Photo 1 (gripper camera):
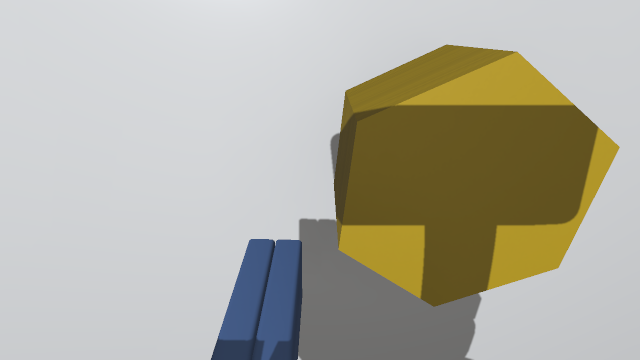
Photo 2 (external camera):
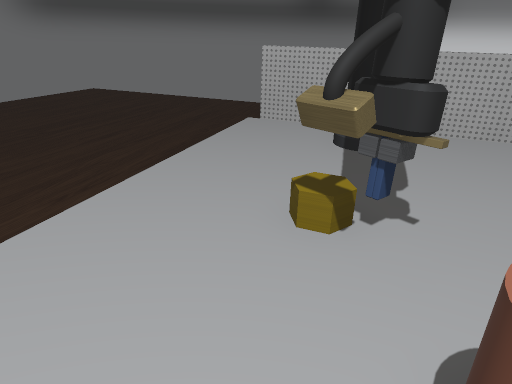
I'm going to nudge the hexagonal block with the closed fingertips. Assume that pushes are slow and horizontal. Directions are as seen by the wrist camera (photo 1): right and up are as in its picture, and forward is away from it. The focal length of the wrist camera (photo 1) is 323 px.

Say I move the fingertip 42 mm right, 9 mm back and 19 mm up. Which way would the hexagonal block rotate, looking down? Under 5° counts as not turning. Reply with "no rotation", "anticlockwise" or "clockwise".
no rotation

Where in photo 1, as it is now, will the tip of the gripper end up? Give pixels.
(460, 195)

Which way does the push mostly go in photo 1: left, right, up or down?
right

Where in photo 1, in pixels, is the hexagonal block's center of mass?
(440, 169)
